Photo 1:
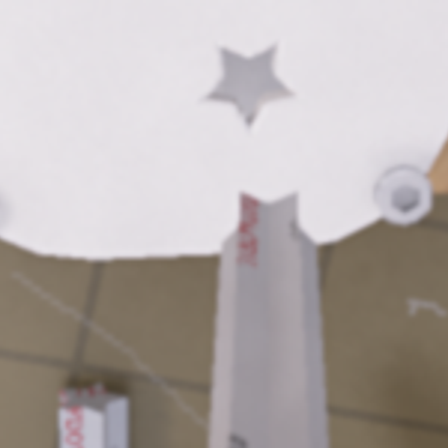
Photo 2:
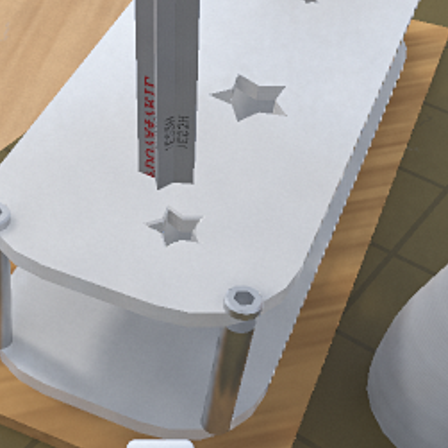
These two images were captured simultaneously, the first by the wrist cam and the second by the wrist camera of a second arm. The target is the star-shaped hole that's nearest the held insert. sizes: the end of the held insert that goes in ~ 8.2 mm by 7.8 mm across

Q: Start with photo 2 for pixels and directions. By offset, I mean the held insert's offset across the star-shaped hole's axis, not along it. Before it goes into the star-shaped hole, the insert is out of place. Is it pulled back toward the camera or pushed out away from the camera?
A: Pulled back
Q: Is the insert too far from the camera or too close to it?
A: Too close to the camera, by 7.5 mm.
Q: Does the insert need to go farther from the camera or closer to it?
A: Farther from the camera, by 7.5 mm.
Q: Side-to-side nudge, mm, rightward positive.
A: 2.2 mm
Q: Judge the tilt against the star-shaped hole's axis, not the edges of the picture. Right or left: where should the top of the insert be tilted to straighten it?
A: right
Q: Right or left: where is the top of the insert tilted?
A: left
